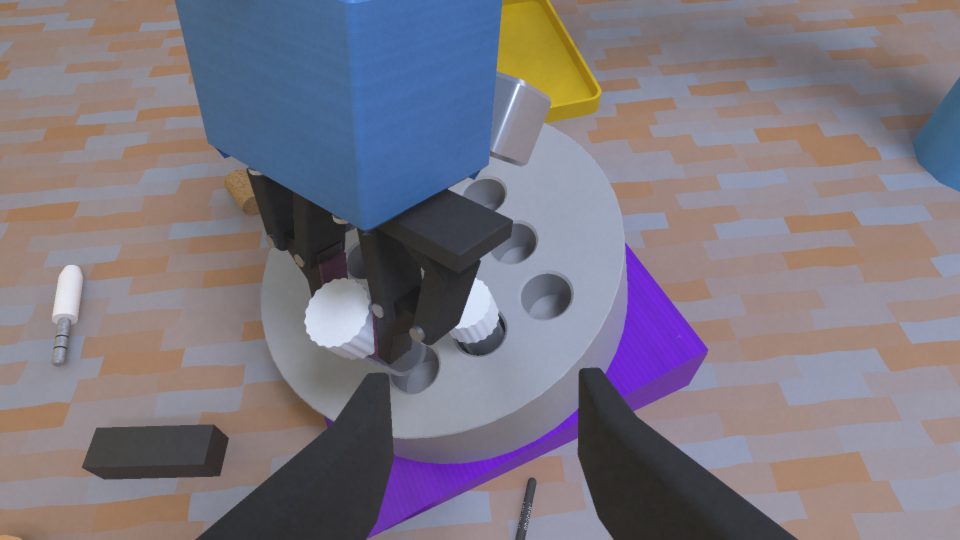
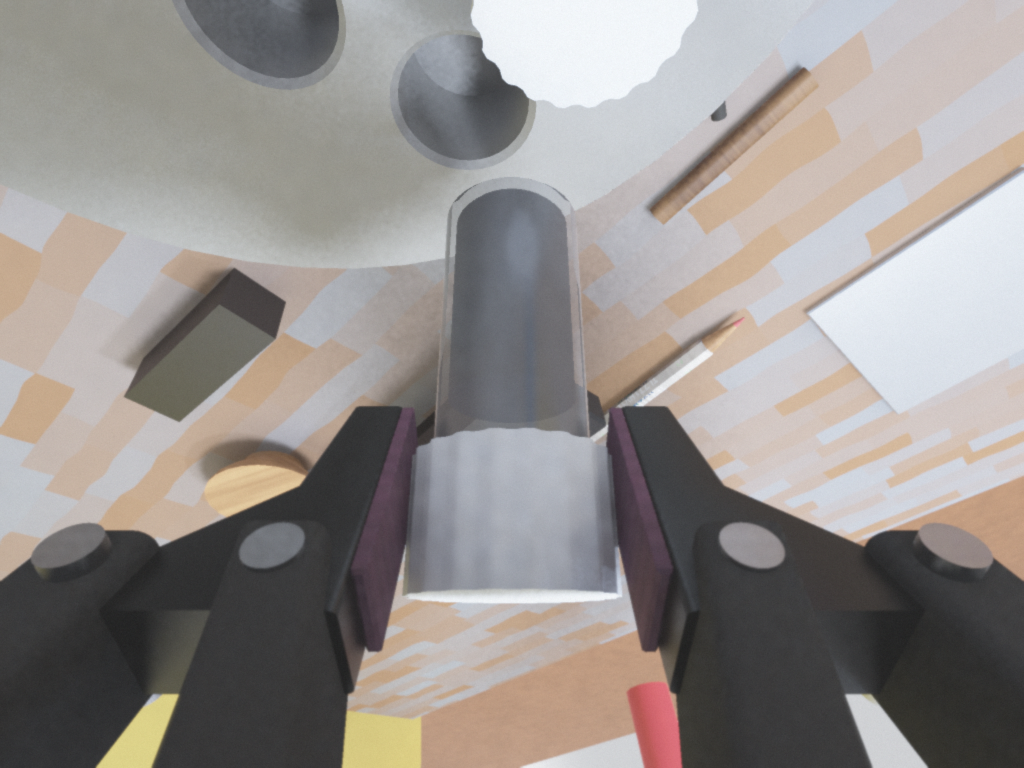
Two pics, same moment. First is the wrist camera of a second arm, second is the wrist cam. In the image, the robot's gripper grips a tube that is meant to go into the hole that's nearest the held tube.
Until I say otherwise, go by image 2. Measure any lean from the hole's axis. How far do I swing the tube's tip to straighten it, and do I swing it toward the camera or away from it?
8°, away from the camera
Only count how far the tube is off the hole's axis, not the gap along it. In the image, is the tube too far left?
No
